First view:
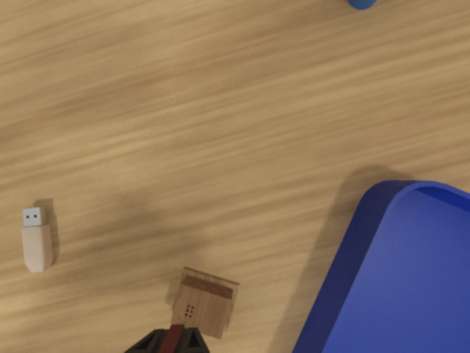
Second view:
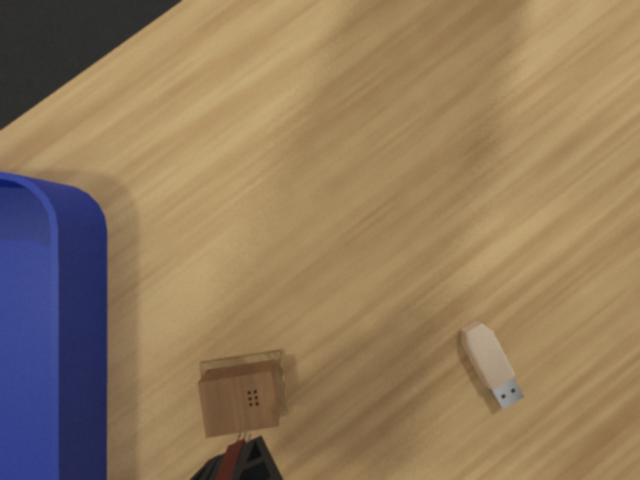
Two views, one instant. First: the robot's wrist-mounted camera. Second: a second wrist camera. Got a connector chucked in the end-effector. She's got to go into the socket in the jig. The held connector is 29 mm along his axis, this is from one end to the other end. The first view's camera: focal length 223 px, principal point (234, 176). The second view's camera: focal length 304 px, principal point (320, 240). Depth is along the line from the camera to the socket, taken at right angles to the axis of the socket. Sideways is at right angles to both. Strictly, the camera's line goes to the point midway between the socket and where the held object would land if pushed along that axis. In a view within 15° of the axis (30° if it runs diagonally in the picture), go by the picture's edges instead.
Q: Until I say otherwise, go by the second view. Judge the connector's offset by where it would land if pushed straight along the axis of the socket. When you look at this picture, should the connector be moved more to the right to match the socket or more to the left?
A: left

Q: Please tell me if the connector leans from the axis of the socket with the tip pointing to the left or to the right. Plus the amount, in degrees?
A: Hard to tell from this view: probably between 5° left and 24° right. I'd look again from closer, or from another side.

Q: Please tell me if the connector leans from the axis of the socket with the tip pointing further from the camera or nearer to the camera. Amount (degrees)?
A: Unclear from this view: somewhere between 11° nearer and 18° further. I'd look again from closer, or from another side.

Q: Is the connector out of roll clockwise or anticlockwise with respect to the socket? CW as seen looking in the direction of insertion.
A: Anticlockwise

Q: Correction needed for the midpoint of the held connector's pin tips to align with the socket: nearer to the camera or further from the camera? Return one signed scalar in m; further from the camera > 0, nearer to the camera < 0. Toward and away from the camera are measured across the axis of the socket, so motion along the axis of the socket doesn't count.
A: -0.004

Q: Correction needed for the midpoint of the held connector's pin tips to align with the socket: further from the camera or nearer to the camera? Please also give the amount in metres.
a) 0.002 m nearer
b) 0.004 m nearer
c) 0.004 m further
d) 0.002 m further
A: b
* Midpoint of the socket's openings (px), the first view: (189, 311)
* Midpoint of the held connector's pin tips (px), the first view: (182, 322)
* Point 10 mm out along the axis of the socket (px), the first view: (184, 322)
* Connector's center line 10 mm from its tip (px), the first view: (177, 336)
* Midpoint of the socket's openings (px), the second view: (253, 398)
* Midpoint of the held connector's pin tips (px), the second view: (247, 436)
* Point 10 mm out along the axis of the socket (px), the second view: (248, 412)
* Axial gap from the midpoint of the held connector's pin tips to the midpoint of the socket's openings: 0.017 m
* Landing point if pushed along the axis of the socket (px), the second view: (254, 409)
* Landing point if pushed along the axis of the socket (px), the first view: (191, 303)
